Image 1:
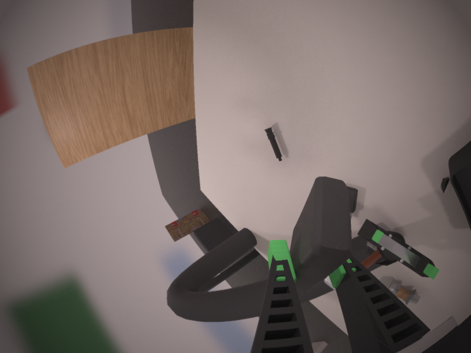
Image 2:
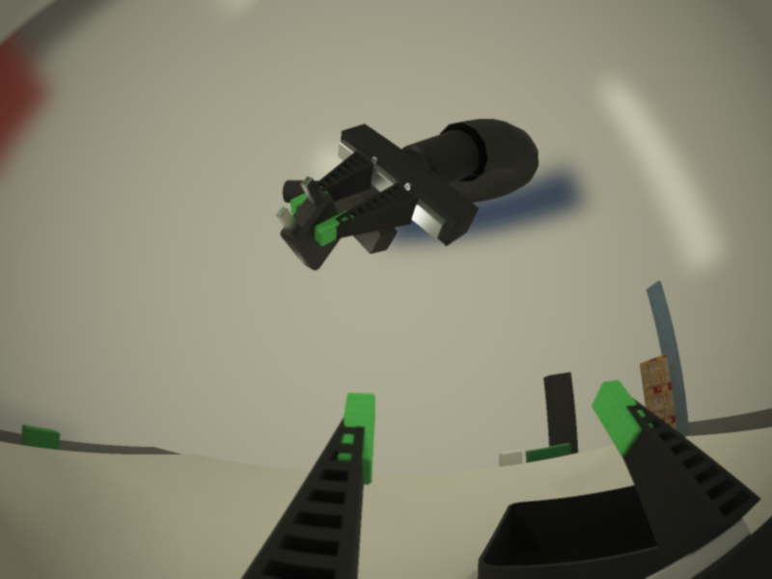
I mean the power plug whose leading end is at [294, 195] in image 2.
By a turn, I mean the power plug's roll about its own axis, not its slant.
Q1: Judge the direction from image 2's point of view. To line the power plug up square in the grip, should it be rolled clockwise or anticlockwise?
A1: Clockwise
